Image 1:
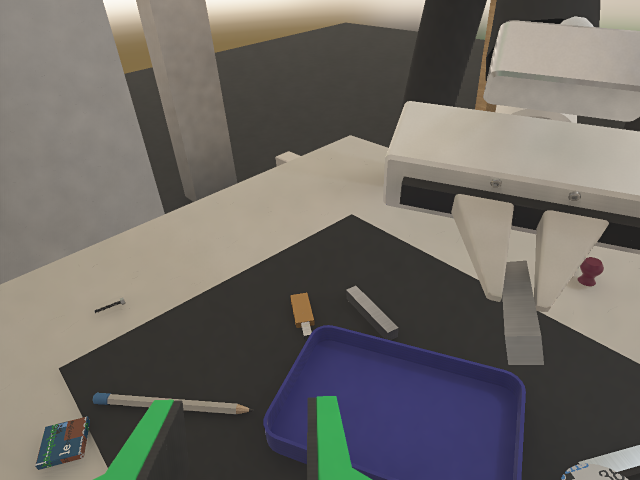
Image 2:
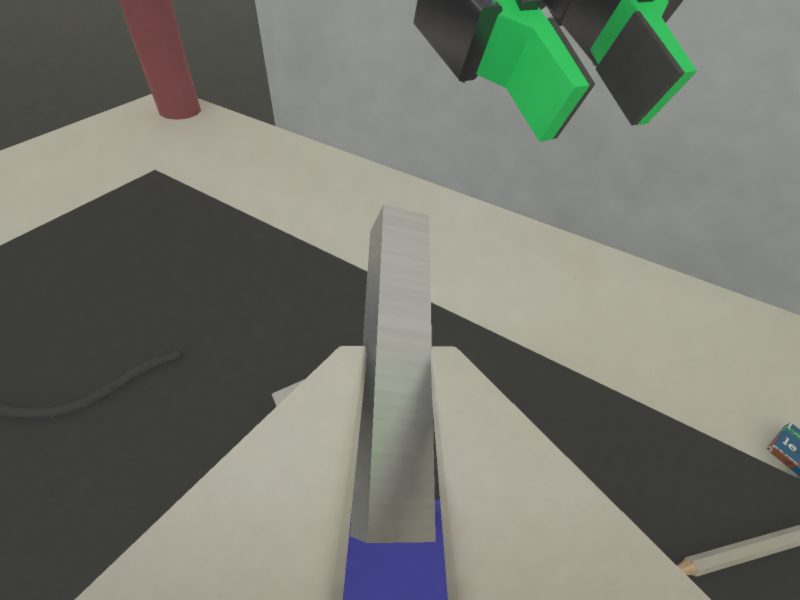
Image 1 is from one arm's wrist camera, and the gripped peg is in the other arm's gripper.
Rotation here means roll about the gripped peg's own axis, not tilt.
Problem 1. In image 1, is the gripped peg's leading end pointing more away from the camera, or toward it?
Toward
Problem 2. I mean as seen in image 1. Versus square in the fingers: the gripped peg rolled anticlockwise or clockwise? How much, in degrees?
20 degrees anticlockwise
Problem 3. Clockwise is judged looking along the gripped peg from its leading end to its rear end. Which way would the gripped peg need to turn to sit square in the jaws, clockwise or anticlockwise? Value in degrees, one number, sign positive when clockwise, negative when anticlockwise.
+20
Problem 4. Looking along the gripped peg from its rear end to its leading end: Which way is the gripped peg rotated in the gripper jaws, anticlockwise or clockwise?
Clockwise
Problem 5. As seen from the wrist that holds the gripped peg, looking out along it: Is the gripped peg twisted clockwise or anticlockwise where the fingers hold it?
Clockwise
